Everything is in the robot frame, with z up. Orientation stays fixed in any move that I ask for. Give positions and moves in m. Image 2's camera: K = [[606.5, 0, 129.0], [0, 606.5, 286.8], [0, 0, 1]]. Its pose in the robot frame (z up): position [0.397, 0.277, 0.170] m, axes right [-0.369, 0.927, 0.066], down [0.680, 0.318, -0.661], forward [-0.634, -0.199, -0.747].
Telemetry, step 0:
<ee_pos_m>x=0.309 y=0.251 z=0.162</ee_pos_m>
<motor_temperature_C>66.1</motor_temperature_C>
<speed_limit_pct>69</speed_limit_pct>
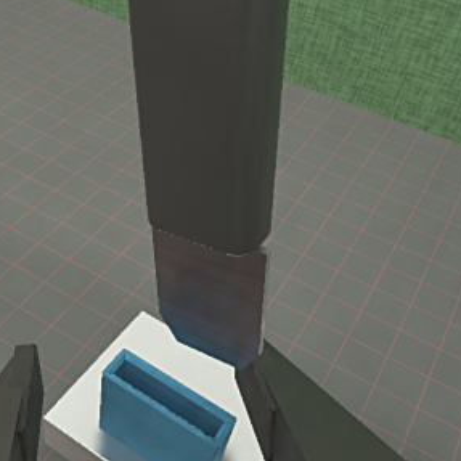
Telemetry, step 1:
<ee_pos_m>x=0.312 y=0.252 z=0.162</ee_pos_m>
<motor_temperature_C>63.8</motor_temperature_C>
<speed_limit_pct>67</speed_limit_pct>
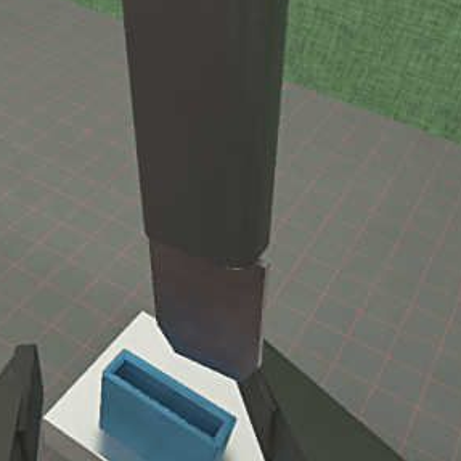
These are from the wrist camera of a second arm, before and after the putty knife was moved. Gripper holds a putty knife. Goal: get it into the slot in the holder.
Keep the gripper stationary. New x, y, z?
x=0.312 y=0.252 z=0.162
